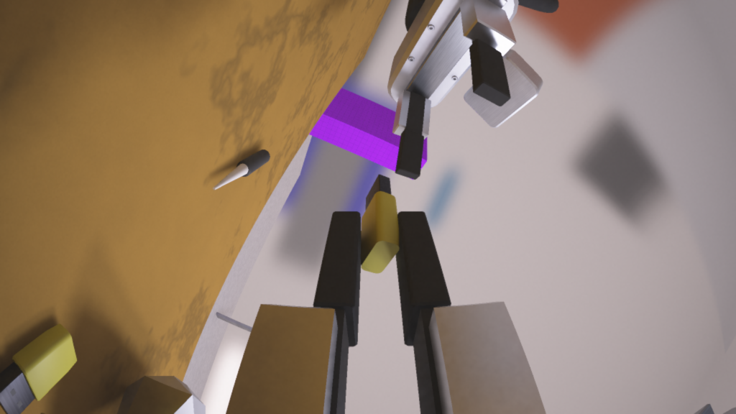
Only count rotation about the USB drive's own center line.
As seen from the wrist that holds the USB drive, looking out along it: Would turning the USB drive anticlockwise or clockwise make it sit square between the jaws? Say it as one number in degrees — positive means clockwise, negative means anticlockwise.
-24

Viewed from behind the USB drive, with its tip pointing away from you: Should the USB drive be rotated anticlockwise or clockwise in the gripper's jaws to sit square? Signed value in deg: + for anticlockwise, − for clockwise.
+24

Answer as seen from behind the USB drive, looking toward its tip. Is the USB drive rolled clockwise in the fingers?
Yes

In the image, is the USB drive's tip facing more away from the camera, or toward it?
Away
